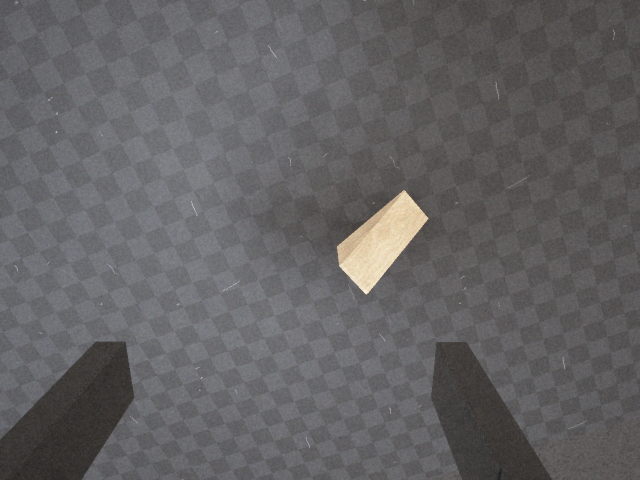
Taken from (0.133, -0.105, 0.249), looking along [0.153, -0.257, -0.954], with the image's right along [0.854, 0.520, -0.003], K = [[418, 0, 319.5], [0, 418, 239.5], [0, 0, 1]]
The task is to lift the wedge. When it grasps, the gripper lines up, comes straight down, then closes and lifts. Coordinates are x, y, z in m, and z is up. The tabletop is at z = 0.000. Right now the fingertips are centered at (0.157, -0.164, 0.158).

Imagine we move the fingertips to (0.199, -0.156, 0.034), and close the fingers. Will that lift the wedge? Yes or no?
No

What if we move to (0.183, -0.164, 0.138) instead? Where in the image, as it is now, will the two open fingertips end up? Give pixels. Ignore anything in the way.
(235, 370) and (485, 370)

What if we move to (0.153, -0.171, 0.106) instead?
(173, 295) and (378, 295)
